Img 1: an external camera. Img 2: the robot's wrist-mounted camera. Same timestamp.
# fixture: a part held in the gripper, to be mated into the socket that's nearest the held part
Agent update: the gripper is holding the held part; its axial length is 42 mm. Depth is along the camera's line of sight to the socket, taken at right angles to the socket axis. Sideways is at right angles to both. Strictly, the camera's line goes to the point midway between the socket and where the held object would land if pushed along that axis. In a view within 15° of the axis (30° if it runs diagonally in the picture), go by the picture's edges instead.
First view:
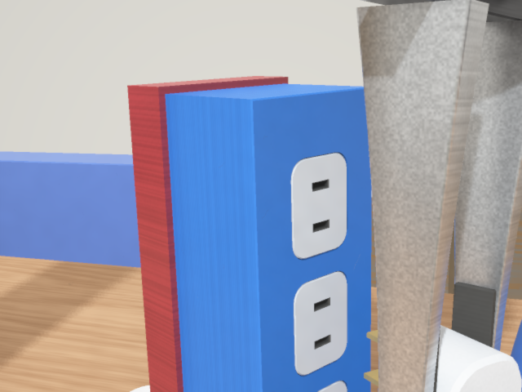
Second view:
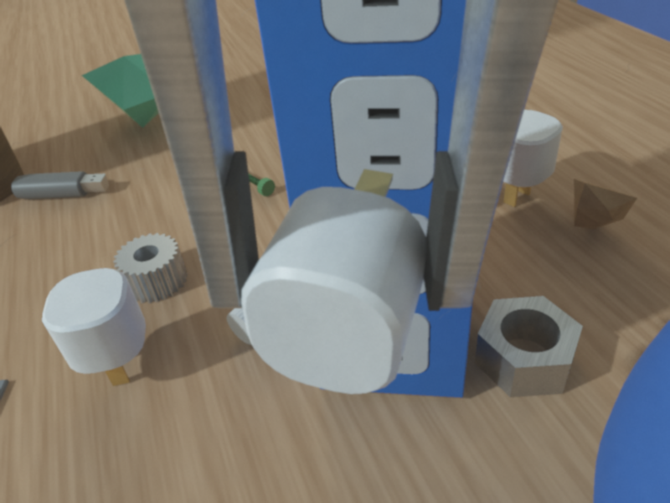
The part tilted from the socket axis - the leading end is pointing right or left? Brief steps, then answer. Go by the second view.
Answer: Leading end at (377, 197)
30 mm back along its center line: (337, 292)
If it were straight, that would be at (364, 294)
The difference has a component of 26.7 px left
At about 5.51 px/mm, that's 26.7 / 5.51 = 4.8 mm
Its back end leans asin(4.8 / 30) = 9° that way, so its leading end points right
=> Right
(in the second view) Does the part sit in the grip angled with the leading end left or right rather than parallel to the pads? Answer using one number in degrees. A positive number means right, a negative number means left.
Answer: 17
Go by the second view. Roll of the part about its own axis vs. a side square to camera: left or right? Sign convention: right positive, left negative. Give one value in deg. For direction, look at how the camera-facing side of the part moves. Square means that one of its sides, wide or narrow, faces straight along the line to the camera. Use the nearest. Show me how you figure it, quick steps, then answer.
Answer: Across its leading end, its midline runs from (363, 194) to (391, 199)
Square to the camera, that would run from (364, 191) to (391, 202)
So it's rolled about 16° left
=> -16
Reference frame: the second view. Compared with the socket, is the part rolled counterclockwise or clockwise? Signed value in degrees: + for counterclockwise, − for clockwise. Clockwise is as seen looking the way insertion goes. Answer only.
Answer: -4
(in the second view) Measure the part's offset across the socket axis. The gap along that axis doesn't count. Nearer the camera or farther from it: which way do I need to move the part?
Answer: Nearer the camera.
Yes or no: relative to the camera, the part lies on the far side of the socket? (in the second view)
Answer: Yes
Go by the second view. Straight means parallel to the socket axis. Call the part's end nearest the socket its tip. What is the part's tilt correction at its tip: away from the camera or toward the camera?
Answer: The tip needs 2° away from the camera.
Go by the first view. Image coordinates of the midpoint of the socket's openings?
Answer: (322, 323)
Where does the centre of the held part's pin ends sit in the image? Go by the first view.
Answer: (372, 352)
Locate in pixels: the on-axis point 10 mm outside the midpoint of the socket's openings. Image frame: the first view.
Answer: (346, 332)
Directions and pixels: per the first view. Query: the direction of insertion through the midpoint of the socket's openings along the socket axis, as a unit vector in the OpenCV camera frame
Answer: [-0.67, -0.14, 0.73]
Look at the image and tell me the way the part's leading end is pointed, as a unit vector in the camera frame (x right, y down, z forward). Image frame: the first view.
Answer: [-0.54, -0.18, 0.82]
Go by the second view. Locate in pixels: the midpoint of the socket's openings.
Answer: (384, 137)
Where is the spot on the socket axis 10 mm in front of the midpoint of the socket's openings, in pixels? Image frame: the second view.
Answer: (381, 159)
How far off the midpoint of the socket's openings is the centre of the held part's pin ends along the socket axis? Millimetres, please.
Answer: 20.3 mm
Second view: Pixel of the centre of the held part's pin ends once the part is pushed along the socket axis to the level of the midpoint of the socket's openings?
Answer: (384, 148)
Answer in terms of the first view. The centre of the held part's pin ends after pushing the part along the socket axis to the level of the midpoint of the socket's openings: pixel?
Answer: (322, 332)
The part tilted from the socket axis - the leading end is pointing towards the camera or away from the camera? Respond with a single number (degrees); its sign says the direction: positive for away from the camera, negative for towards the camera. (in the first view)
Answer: 8
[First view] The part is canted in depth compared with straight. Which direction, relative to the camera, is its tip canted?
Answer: Away from the camera
